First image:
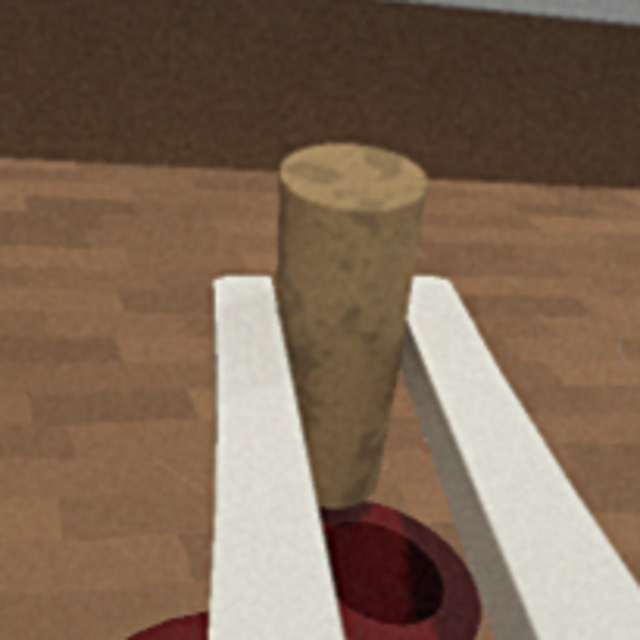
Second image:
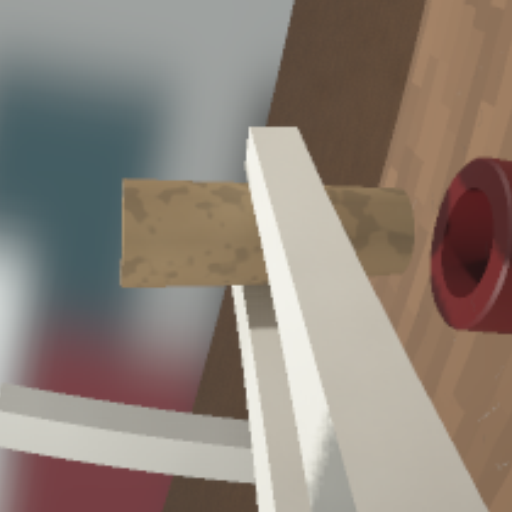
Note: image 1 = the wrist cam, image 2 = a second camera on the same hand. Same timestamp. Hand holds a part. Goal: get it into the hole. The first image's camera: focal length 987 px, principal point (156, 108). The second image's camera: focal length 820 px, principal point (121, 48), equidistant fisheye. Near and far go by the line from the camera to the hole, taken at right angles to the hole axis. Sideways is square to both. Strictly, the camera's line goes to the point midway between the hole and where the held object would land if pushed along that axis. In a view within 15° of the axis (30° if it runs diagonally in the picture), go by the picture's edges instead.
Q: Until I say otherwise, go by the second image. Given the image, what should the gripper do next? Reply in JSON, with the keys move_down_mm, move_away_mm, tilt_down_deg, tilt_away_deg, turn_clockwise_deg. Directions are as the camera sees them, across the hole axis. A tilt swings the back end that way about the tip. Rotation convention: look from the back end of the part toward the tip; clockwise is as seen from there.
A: {"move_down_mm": 0.3, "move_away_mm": -8.8, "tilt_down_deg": -9, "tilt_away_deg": -2, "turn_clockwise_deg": 0}
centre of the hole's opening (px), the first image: (378, 570)
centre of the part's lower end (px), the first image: (326, 468)
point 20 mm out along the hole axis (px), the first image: (432, 390)
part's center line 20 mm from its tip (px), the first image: (342, 296)
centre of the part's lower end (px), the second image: (399, 231)
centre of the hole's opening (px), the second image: (466, 242)
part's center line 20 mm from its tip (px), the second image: (231, 234)
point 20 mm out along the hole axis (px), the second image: (293, 218)
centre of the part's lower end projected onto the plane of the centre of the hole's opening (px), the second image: (433, 235)
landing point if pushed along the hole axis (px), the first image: (317, 505)

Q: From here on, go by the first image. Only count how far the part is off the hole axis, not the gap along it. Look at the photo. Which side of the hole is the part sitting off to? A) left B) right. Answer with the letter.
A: A

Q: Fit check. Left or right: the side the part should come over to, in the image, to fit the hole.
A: Right
